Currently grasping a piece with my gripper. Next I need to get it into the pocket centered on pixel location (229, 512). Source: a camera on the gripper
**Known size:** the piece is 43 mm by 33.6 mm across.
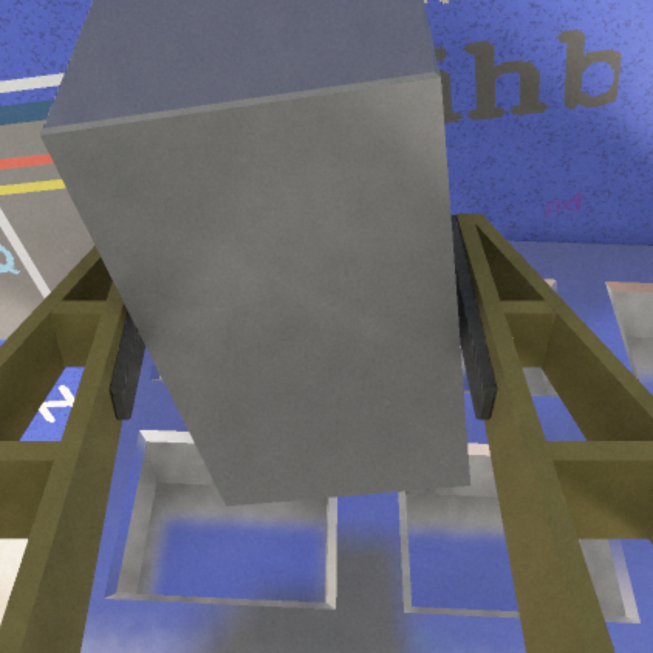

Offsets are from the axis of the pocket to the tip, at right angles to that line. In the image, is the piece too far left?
No

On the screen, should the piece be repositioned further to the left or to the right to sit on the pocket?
It should be repositioned further to the left.

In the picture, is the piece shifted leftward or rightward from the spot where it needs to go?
It's shifted rightward.

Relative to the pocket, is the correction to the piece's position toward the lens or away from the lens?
Away from the lens

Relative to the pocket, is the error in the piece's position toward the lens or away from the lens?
Toward the lens

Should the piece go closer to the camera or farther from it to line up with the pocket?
Farther

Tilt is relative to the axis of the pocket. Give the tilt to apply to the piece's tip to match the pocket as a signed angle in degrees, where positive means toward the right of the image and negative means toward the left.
-10°

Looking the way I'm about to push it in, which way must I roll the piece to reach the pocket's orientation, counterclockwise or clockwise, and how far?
Clockwise, 2°.

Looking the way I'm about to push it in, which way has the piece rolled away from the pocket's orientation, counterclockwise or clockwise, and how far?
Counterclockwise, 2°.
